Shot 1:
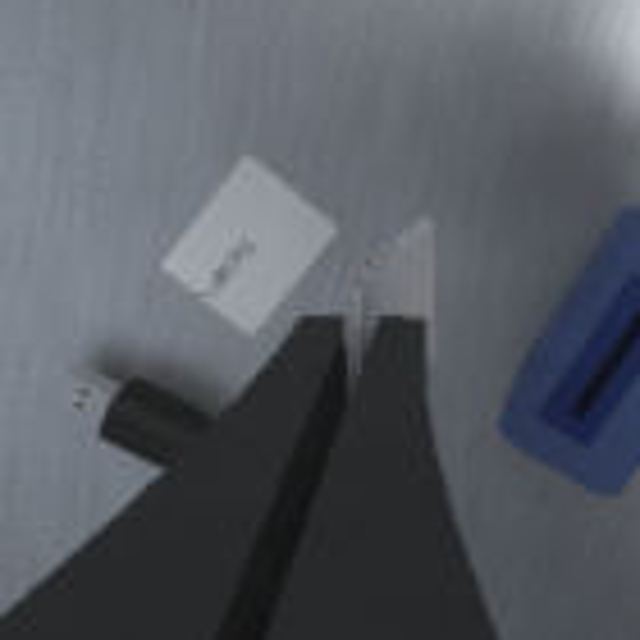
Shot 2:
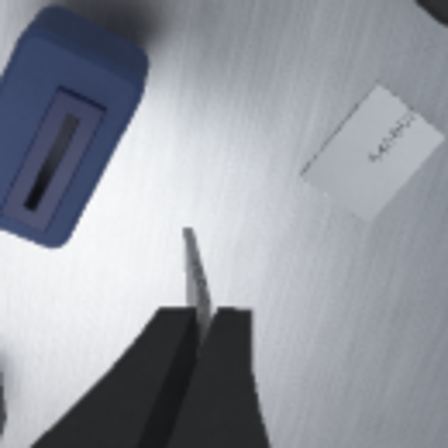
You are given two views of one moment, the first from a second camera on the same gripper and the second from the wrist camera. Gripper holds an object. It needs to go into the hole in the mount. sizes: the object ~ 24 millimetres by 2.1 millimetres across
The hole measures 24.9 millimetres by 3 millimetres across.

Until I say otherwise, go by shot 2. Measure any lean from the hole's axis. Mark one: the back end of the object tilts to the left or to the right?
right

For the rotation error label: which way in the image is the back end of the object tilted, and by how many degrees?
Right, 6.1°

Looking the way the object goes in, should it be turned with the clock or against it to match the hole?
With it

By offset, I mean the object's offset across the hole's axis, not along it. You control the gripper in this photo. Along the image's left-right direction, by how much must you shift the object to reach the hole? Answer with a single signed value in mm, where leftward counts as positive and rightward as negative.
+33.2 mm

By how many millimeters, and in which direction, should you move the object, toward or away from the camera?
11.5 mm toward the camera

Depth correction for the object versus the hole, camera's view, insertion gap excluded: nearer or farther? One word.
nearer
